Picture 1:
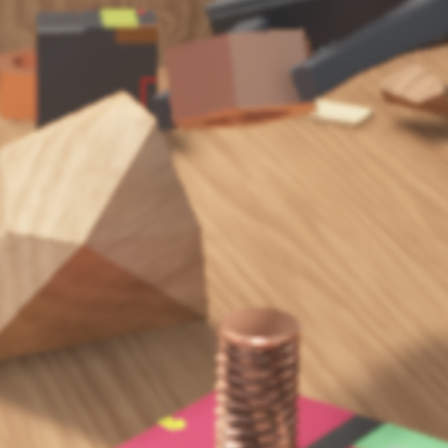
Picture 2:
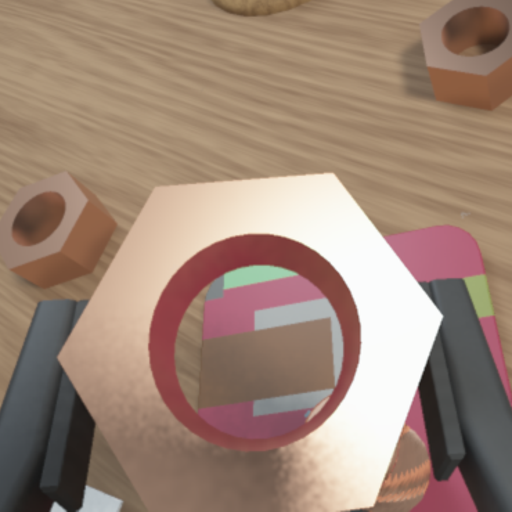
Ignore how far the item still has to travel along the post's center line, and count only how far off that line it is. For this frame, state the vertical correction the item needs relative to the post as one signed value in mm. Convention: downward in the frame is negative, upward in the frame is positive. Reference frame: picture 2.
-3 mm
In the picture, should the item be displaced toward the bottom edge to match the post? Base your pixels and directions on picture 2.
Yes
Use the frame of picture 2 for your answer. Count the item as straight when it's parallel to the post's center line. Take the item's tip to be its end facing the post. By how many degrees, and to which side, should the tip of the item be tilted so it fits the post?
22.4° to the right
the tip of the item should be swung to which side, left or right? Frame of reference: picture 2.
right
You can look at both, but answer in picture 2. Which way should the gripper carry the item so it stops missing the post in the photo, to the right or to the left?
It should carry it to the left.
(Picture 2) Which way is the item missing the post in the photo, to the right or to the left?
It's missing it to the right.
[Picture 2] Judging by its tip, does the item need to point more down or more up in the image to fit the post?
down
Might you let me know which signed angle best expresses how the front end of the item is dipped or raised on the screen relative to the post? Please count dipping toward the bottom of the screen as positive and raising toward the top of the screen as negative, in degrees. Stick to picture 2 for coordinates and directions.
-13.7°
